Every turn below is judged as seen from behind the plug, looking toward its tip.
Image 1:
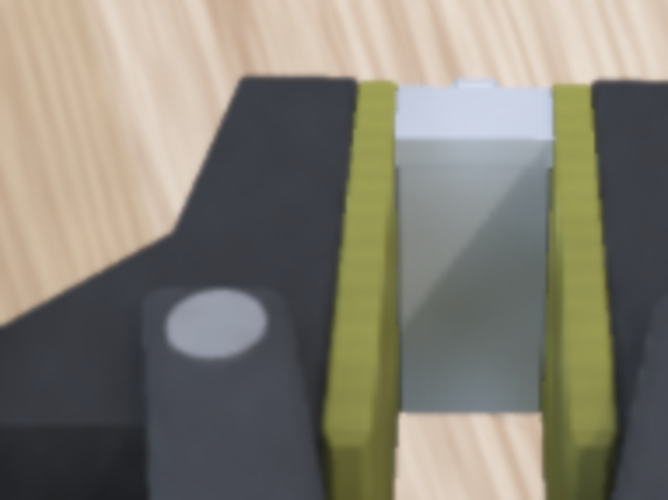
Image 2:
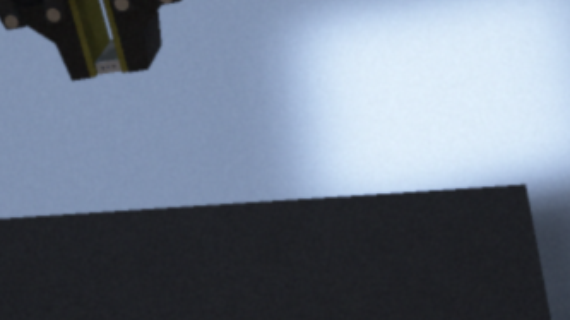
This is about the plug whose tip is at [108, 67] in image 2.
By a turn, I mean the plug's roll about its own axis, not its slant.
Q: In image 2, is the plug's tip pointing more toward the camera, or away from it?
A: toward
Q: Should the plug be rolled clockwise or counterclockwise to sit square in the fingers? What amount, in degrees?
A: 0 degrees
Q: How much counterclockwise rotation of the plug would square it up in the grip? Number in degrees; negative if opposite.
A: 0
